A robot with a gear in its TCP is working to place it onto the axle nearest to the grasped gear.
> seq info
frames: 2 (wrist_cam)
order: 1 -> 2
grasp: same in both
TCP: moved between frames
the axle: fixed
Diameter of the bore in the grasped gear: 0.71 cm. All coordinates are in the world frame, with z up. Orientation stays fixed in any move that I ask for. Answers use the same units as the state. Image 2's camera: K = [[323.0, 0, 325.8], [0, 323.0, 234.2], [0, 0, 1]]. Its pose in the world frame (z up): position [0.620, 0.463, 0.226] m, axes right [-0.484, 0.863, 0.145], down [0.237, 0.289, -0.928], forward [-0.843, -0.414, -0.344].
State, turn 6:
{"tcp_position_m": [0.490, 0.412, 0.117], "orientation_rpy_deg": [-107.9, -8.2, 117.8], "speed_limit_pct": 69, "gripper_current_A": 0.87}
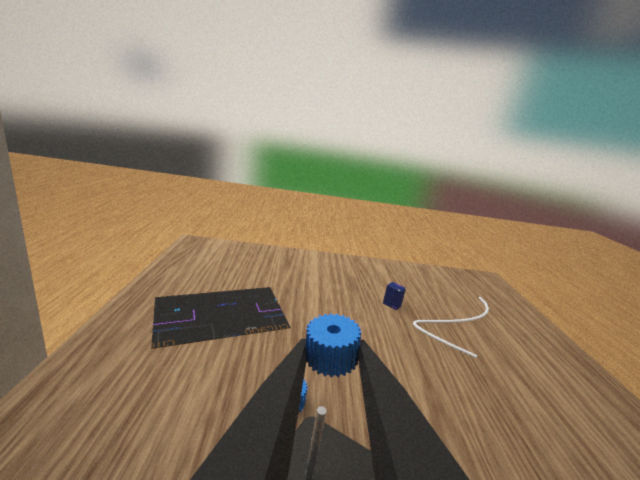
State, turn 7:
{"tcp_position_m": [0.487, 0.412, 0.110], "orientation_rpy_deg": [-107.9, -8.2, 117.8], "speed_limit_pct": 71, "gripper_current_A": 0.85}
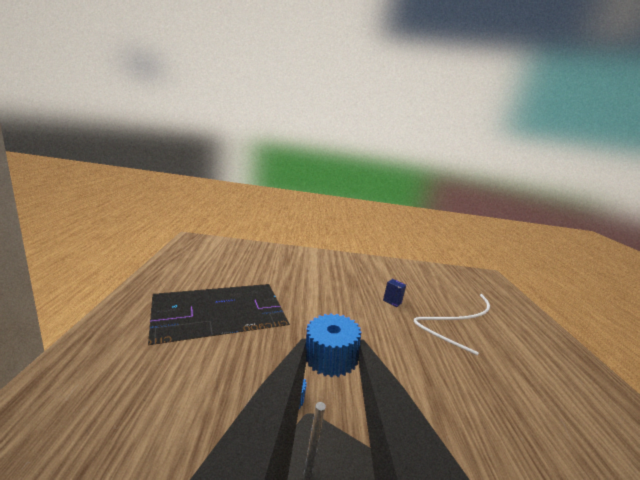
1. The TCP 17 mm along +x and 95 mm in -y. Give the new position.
[0.504, 0.317, 0.110]
